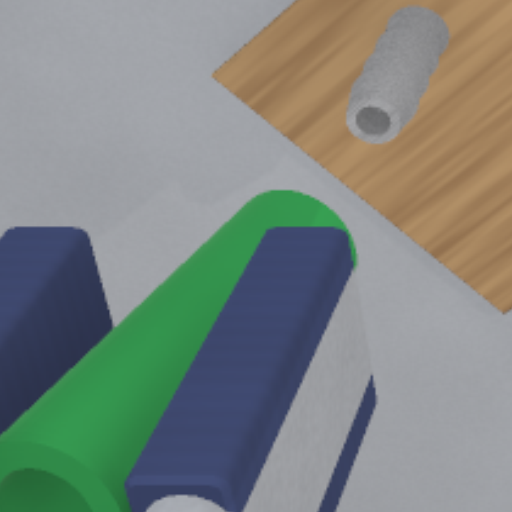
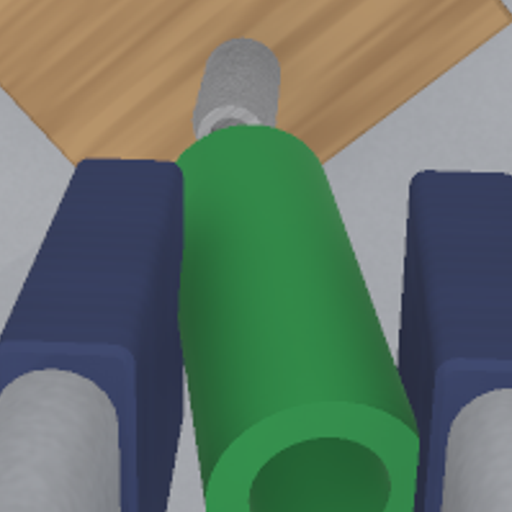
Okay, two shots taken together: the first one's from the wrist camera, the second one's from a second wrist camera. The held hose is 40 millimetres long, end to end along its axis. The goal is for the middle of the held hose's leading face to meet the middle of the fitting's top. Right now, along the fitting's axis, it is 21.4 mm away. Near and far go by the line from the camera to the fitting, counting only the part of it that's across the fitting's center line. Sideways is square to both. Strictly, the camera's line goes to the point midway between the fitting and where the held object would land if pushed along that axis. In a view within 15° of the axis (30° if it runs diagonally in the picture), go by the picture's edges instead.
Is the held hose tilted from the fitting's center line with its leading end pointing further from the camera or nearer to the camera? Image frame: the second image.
Nearer

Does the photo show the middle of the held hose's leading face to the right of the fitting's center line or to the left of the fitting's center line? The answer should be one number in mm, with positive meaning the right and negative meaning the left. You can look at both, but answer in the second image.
2.3

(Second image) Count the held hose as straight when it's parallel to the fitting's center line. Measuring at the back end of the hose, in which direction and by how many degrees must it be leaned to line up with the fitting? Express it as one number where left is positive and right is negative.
+11°

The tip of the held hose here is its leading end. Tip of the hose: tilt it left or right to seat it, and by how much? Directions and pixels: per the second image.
Right by 11°

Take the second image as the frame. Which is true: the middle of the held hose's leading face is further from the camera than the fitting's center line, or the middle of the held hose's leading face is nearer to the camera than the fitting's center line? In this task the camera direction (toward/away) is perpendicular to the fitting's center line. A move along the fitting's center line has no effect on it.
Nearer

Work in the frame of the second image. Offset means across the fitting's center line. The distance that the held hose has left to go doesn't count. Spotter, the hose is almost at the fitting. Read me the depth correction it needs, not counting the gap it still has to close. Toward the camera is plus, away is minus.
-2.4 mm
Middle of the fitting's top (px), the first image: [373, 121]
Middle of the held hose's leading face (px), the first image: [297, 246]
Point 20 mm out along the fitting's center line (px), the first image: [321, 222]
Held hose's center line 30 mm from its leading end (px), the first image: [124, 429]
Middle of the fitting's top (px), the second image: [231, 138]
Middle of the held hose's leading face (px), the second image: [245, 199]
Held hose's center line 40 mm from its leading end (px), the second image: [319, 492]
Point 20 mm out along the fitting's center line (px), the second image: [216, 213]
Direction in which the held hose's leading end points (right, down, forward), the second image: [-0.14, -0.51, 0.85]
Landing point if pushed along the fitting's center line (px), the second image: [256, 119]
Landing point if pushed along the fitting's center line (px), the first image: [355, 134]

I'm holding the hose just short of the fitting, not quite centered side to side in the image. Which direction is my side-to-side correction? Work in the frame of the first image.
Rightward.

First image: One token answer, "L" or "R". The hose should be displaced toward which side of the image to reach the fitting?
R

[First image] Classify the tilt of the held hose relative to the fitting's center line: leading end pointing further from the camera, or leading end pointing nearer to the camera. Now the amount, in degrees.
0°

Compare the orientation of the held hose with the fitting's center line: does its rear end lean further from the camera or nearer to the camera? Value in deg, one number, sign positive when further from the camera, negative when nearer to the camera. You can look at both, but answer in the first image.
0

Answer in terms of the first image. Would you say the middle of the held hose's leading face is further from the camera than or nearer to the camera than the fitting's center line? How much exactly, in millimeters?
Further, 3.1 mm
